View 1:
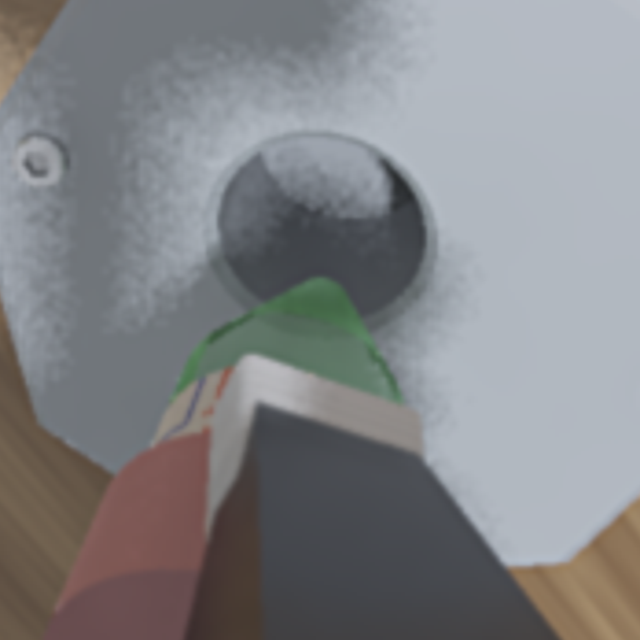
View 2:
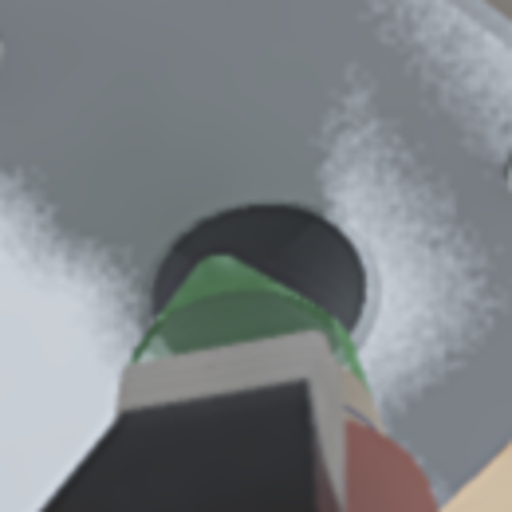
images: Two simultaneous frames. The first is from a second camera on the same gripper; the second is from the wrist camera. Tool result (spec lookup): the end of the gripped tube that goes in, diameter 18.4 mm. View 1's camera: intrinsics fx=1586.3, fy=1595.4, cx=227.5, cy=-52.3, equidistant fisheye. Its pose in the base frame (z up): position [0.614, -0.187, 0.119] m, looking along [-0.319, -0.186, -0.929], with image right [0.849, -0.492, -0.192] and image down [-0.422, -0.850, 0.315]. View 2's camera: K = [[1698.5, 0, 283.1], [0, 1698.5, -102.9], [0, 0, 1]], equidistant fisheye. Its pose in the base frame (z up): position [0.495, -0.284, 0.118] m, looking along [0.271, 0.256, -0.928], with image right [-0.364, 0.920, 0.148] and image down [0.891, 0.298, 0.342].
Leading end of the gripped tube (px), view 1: [322, 299]
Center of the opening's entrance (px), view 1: [319, 238]
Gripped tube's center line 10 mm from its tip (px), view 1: [303, 362]
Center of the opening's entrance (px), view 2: [261, 304]
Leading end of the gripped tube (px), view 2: [218, 278]
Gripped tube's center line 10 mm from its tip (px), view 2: [232, 344]
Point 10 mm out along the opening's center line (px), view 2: [278, 371]
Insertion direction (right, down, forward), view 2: [-0.15, -0.34, 0.93]
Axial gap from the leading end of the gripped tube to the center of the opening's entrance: 1 mm
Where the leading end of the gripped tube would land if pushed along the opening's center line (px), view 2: [216, 270]
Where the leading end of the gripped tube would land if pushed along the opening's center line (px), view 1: [324, 291]
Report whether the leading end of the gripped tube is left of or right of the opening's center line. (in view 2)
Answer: Left
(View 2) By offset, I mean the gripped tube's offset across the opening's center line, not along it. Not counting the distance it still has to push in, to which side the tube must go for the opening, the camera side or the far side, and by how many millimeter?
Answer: To the far side, 5 mm.
